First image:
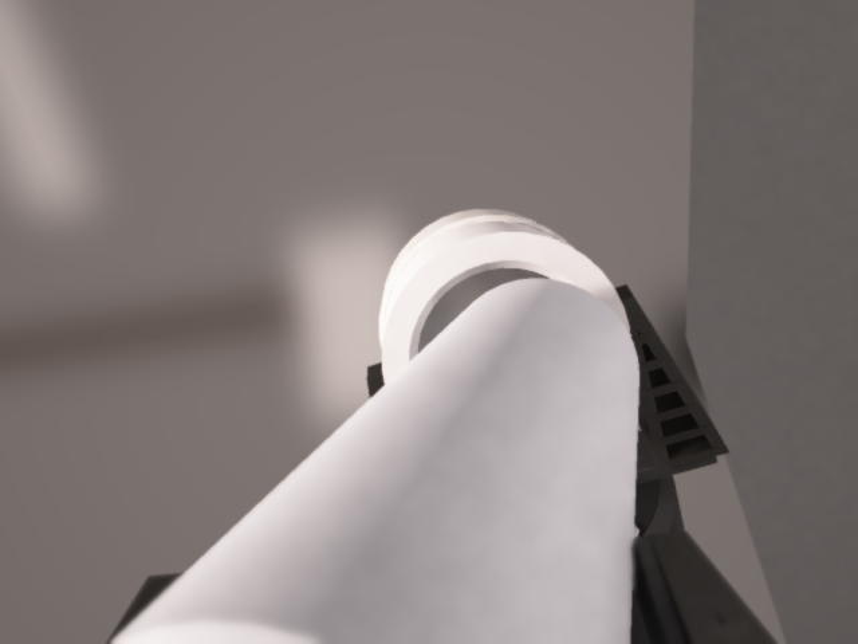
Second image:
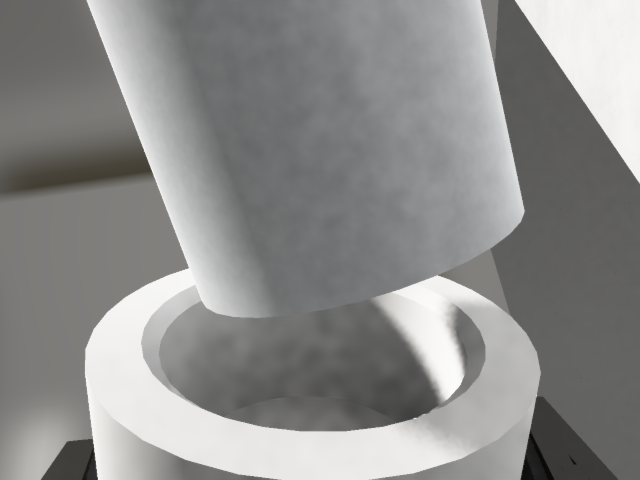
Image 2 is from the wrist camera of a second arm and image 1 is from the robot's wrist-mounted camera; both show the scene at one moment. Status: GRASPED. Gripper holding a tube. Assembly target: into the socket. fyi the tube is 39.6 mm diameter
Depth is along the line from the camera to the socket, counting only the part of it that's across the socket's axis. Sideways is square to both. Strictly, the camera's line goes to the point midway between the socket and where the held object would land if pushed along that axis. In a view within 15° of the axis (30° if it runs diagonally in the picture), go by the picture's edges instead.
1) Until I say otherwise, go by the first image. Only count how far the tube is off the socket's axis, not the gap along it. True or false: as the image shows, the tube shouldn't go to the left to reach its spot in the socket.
False

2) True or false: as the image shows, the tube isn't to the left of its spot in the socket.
True

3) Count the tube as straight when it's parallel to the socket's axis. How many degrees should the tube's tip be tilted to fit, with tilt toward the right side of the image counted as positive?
-18°

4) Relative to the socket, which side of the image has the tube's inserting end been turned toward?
Right

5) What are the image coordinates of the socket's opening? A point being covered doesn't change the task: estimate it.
[507, 357]

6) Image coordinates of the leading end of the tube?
[538, 372]

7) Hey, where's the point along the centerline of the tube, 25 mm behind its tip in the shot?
[517, 419]

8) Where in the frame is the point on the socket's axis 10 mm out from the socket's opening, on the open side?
[514, 371]

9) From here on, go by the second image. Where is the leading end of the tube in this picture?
[355, 242]

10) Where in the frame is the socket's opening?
[314, 322]

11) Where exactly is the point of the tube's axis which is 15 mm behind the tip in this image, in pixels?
[320, 123]

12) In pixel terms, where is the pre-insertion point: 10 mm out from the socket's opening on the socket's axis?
[317, 251]

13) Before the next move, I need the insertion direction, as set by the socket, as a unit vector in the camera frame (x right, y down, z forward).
[-0.04, 0.95, 0.30]

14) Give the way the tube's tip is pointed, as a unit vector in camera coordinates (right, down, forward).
[0.29, 0.93, 0.23]

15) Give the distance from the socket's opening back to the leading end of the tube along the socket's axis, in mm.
11.8

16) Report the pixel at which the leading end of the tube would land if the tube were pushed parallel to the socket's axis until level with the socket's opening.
[350, 327]

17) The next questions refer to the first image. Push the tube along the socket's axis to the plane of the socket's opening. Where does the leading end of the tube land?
[528, 356]
